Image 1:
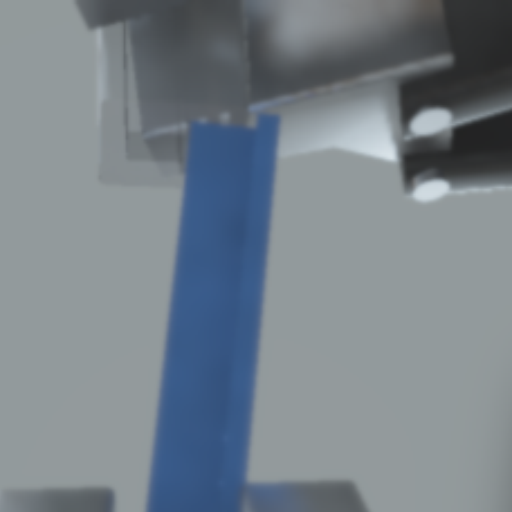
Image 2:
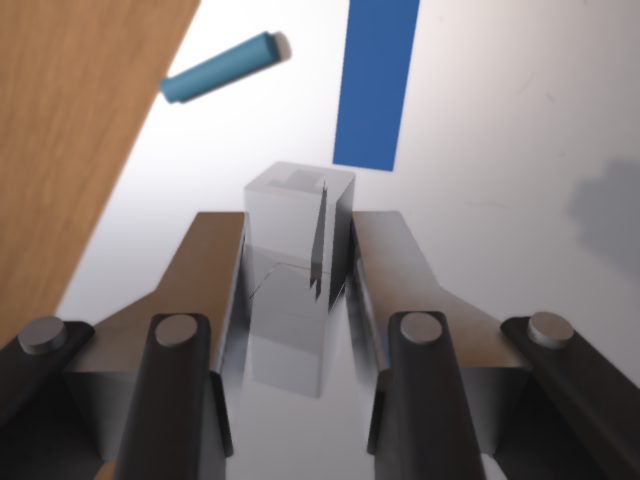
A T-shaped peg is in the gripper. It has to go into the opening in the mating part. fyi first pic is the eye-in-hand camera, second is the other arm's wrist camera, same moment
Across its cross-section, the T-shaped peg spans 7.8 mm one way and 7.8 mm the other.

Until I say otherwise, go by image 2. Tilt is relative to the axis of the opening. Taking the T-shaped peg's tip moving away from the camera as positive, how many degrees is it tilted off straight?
-7°

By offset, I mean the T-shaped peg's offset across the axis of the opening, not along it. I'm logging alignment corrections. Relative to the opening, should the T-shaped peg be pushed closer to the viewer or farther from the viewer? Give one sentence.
It should be pushed farther from the viewer.

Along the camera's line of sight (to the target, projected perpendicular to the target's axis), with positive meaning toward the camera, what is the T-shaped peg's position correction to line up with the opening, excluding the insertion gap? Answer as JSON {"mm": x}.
{"mm": -7}

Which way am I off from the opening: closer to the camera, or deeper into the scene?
Closer to the camera.

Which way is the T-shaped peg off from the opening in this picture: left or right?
right

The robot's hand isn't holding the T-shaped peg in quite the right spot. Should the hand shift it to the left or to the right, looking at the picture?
It should shift it to the left.

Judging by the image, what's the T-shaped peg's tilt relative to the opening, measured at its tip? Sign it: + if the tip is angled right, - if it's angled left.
-2°

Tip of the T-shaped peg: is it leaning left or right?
Left.
